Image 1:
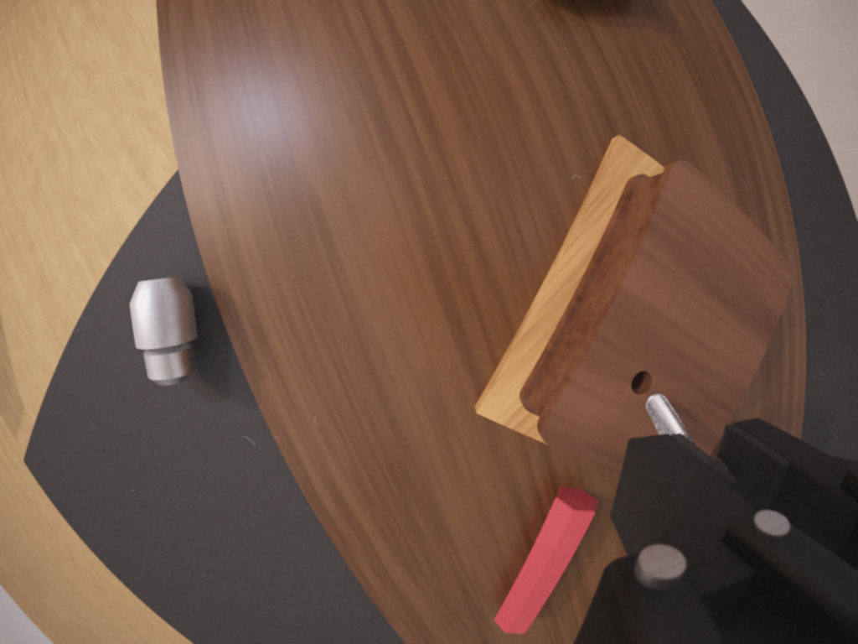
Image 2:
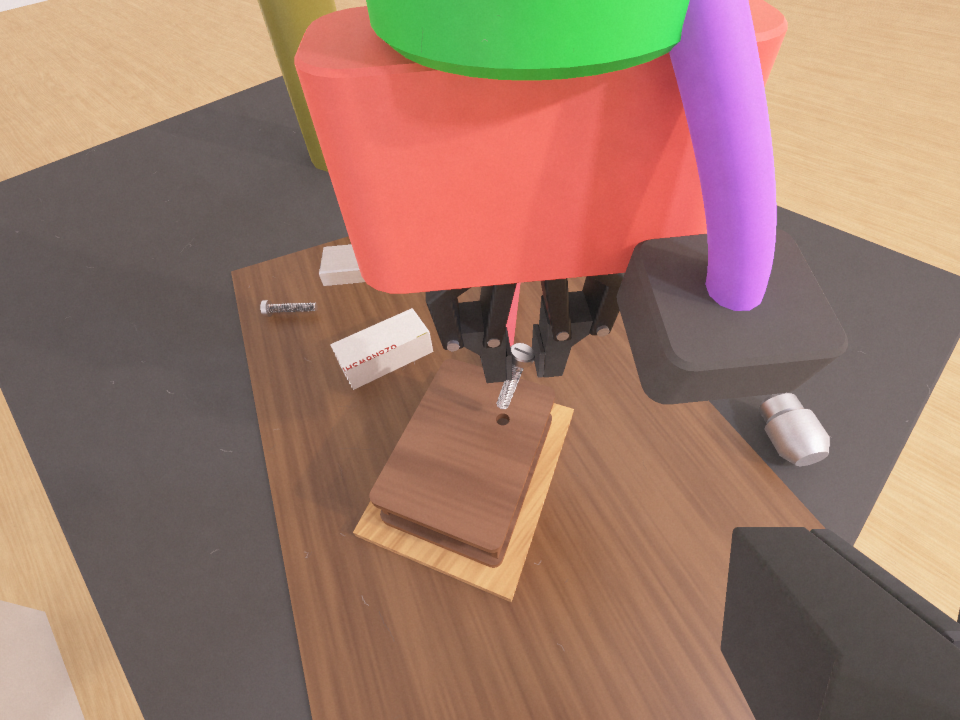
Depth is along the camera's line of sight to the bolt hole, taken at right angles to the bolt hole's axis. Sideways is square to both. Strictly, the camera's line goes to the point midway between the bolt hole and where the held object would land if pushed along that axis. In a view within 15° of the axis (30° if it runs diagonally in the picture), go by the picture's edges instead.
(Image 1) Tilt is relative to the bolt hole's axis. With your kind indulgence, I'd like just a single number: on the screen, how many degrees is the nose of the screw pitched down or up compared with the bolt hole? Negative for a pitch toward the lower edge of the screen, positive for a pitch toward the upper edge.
+12°
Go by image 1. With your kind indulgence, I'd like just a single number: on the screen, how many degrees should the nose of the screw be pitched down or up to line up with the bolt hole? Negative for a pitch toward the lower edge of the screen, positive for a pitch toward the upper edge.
-12°
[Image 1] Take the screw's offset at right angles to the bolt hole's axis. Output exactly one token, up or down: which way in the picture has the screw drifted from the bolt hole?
down
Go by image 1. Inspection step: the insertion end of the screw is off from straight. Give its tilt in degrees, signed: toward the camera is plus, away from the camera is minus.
-10°
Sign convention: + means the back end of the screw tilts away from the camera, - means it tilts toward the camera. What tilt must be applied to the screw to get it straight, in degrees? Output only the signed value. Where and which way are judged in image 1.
+10
